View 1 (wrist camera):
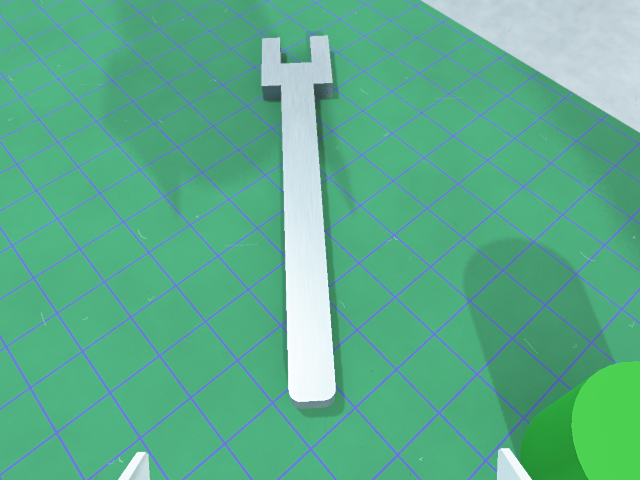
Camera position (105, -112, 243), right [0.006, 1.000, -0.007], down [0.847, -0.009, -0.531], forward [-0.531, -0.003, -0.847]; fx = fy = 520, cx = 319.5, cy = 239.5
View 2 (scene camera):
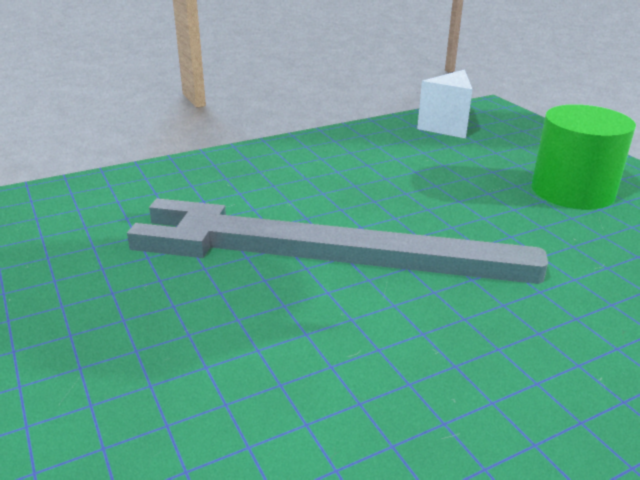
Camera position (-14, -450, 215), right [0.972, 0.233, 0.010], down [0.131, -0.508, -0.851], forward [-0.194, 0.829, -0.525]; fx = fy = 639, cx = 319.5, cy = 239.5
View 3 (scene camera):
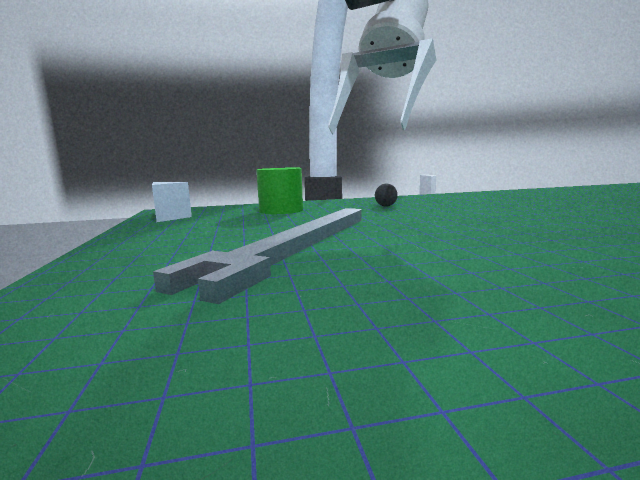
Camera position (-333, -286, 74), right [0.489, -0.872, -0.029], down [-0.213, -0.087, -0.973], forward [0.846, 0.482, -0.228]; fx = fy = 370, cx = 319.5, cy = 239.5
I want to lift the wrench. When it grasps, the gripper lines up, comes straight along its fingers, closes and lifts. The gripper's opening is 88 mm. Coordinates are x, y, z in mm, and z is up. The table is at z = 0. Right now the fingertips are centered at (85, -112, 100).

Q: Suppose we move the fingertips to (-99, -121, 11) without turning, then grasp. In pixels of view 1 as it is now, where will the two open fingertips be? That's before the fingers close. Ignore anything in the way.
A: (229, 155) and (379, 154)

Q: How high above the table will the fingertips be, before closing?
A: 11 mm

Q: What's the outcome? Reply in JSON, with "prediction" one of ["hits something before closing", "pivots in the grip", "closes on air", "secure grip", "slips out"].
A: {"prediction": "secure grip"}
